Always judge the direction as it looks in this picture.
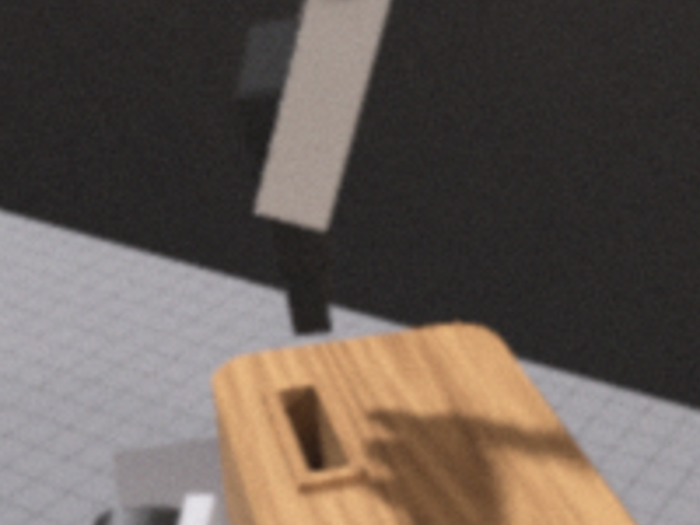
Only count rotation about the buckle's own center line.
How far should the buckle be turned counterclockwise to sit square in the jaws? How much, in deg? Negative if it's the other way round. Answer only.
0

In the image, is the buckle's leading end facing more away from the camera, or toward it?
away
